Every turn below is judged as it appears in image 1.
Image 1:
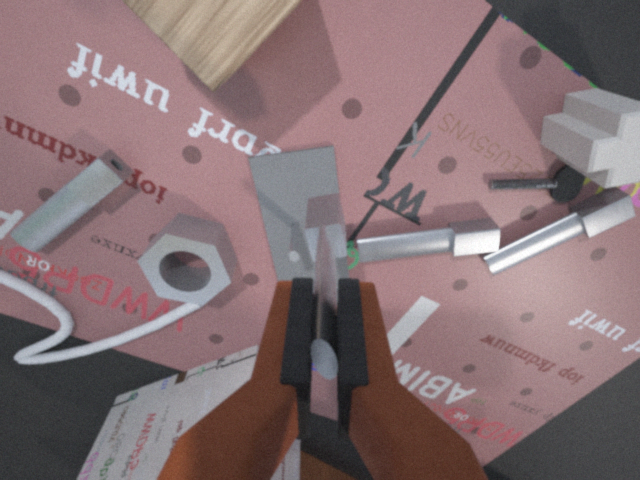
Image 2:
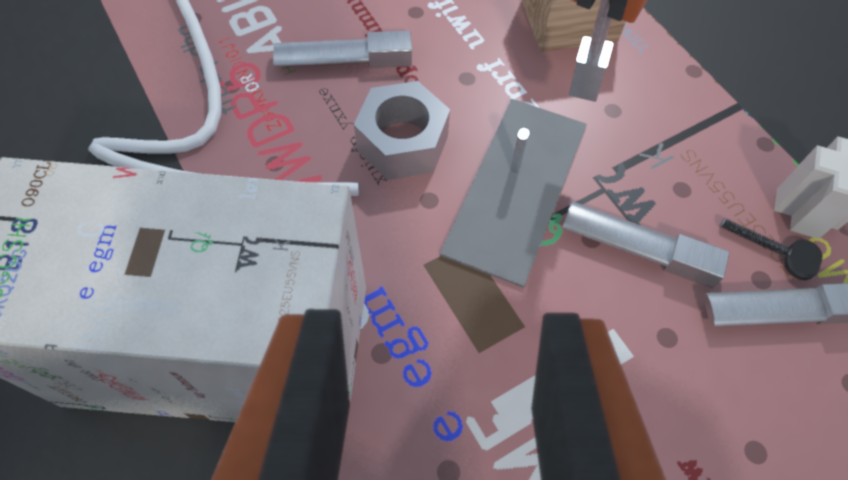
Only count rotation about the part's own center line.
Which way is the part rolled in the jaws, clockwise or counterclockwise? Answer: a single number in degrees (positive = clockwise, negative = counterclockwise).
-12
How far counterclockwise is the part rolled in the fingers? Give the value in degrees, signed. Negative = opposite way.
12
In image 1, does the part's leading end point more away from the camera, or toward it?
Away
